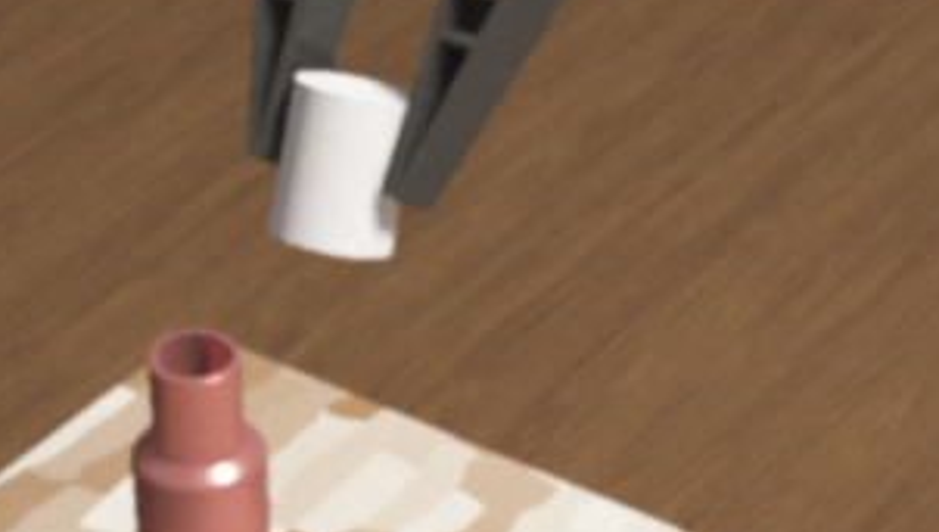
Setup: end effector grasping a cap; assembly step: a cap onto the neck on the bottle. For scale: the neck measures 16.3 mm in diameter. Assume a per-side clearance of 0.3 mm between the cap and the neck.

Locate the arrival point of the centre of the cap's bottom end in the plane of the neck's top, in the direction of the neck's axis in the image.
(330, 301)
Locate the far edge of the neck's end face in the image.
(193, 328)
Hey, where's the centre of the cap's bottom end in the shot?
(329, 241)
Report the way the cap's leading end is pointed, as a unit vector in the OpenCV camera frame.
[-0.21, 0.94, 0.26]
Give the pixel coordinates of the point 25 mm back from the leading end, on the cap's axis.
(355, 102)
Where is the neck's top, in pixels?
(194, 355)
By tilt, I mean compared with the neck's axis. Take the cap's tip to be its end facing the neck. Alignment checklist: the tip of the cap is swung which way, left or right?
left
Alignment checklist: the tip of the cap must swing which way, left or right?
right
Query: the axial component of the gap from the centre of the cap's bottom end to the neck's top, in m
0.013 m
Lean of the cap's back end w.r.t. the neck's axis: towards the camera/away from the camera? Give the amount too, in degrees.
away, 21°
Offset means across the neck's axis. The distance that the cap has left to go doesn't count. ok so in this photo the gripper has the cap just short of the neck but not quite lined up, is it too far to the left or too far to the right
too far to the right
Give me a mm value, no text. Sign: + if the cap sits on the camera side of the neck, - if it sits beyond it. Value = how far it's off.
-15
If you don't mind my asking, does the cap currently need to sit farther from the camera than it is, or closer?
closer
